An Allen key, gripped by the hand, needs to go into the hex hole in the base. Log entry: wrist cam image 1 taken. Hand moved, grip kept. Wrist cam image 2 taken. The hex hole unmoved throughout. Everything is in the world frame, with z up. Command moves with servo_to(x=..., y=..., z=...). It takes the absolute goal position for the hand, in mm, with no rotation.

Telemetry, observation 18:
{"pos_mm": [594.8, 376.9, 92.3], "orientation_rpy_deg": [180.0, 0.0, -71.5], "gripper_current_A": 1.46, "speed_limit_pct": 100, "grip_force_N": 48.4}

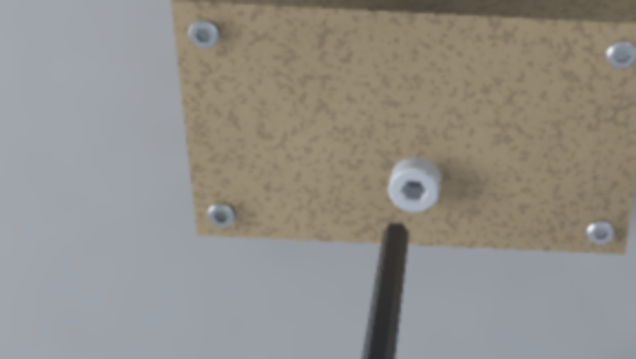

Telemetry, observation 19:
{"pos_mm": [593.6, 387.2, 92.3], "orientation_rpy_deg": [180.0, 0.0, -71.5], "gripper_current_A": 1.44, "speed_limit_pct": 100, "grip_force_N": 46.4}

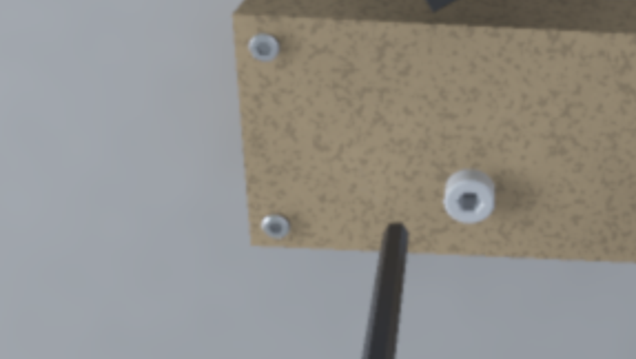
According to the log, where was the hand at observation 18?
[594.8, 376.9, 92.3]

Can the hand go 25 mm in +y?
servo_to(x=593.6, y=412.2, z=92.3)
